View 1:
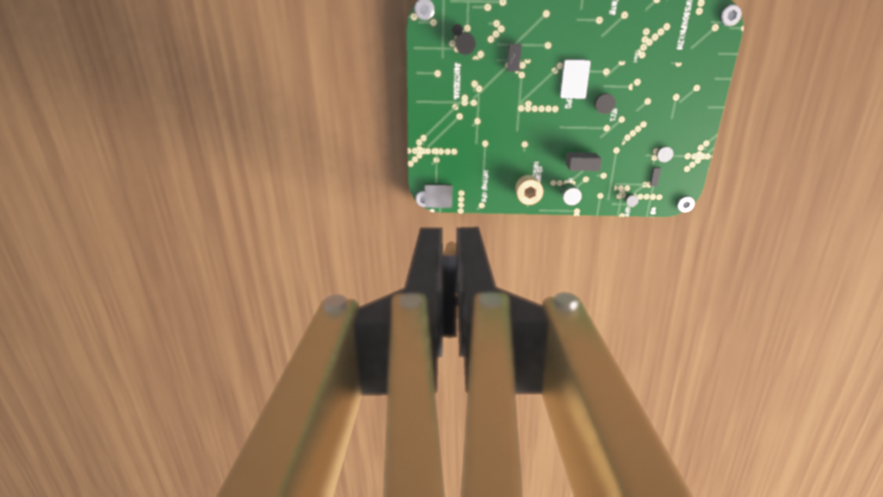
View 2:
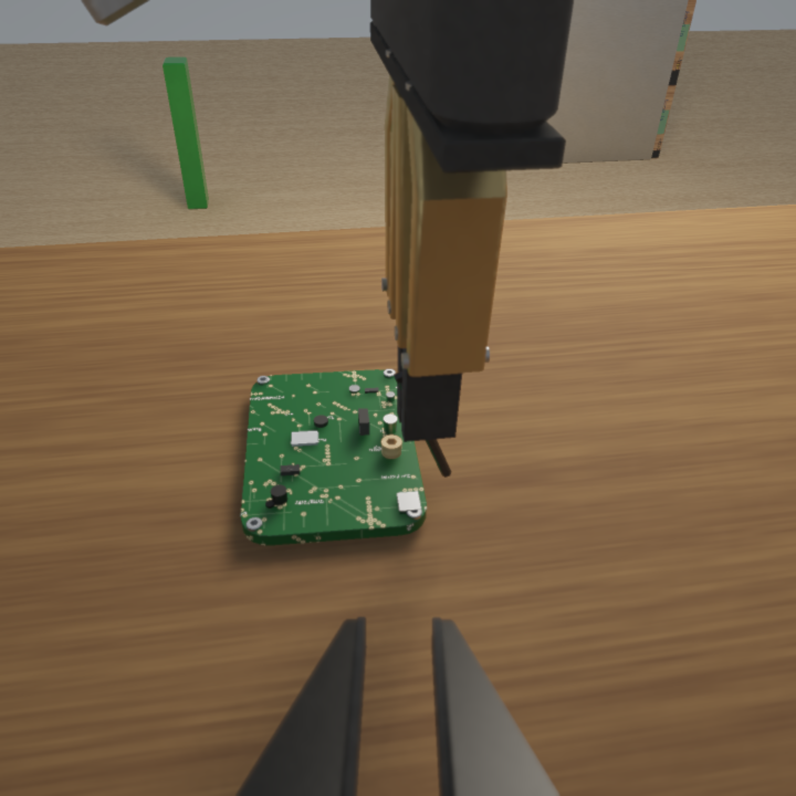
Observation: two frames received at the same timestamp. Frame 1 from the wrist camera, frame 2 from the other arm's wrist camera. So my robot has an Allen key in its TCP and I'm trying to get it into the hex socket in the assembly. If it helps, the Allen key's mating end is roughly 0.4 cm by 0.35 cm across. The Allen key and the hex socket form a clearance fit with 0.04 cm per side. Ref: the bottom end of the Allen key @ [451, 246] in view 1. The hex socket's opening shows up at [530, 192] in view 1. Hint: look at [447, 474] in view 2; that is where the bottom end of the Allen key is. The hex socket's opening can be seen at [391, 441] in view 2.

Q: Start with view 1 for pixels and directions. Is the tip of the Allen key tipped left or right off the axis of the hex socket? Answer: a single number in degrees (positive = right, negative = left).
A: -3
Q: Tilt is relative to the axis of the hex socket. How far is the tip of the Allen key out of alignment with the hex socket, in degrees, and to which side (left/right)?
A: 3 degrees, left
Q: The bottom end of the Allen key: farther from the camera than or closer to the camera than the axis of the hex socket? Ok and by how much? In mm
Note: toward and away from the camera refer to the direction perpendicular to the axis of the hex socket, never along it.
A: Farther, 11.7 mm
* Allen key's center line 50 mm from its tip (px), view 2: [402, 379]
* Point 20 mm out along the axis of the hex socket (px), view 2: [392, 402]
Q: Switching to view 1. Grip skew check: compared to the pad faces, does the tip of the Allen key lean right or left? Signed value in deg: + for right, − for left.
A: 1
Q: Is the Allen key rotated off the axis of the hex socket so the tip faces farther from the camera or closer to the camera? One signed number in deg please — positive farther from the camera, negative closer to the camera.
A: 21
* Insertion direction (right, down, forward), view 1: [0.01, -0.44, 0.90]
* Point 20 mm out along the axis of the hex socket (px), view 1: [540, 215]
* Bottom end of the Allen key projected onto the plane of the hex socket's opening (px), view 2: [446, 482]
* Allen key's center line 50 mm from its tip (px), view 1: [449, 262]
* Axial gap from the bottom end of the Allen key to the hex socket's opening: 4.4 mm
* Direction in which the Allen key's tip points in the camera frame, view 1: [0.03, -0.08, 1.00]
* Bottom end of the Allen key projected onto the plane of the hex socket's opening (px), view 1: [451, 241]
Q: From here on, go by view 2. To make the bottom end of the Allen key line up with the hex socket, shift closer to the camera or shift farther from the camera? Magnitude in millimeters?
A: Farther, 22.4 mm
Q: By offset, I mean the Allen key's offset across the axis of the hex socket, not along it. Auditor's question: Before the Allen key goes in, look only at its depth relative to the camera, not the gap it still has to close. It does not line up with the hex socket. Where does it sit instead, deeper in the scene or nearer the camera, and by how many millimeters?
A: Nearer the camera, 22.4 mm
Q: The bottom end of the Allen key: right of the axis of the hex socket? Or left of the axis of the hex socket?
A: Right
